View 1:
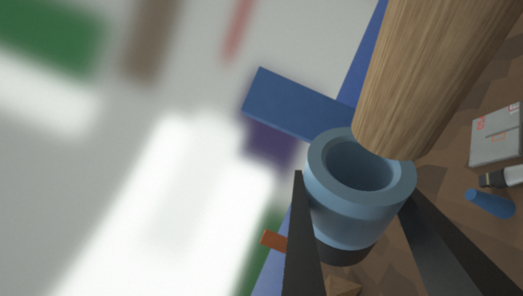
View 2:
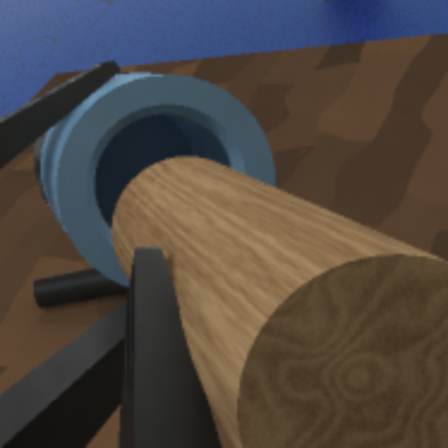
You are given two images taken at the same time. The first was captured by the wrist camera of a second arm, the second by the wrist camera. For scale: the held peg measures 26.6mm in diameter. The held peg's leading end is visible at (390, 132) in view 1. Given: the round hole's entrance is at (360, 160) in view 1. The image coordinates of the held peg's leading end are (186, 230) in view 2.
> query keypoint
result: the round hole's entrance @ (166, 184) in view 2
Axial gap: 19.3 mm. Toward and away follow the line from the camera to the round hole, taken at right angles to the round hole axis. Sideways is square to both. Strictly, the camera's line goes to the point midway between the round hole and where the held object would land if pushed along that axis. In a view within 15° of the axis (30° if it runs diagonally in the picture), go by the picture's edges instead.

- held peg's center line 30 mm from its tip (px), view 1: (429, 48)
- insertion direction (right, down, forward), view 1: [-0.01, 0.71, 0.70]
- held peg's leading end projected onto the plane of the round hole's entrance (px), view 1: (373, 168)
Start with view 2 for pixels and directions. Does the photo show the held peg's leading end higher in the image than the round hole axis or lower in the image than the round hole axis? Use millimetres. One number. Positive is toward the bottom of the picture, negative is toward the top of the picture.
+6
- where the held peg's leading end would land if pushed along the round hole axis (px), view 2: (163, 214)
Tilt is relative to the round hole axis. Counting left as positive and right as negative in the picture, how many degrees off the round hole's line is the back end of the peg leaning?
2°
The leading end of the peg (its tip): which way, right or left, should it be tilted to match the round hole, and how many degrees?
Left, 2°
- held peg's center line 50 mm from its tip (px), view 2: (262, 296)
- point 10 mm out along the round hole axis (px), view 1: (367, 143)
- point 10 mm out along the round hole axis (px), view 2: (177, 191)
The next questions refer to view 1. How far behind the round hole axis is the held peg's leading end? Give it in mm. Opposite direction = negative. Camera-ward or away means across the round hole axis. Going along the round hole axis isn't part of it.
-1
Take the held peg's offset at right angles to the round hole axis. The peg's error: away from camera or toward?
Toward the camera.
